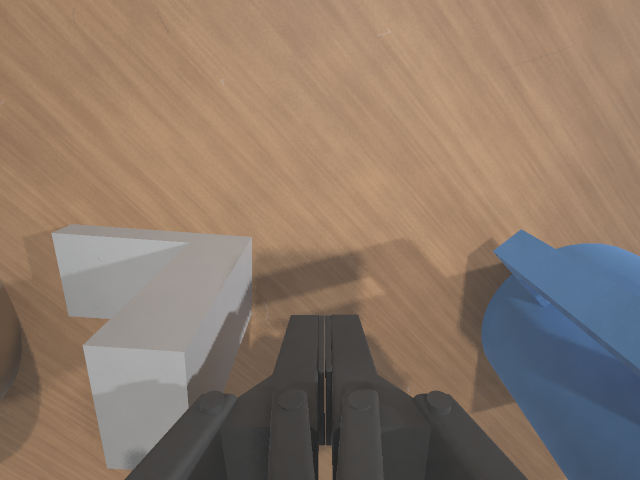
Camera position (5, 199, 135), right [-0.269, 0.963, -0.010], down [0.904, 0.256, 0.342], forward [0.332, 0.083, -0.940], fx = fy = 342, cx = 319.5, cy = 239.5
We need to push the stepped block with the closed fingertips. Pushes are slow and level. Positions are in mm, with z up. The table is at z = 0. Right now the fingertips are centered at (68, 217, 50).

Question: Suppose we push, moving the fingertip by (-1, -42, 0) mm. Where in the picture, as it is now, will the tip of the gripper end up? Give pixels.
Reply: (187, 312)

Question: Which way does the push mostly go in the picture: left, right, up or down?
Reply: left

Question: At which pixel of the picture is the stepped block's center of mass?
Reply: (177, 308)

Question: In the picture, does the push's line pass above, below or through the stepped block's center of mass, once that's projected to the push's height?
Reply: Above it

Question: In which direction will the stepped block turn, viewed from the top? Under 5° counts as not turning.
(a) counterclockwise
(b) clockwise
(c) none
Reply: a

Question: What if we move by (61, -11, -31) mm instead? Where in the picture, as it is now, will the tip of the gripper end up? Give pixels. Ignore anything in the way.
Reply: (263, 408)

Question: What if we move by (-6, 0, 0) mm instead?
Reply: (329, 333)
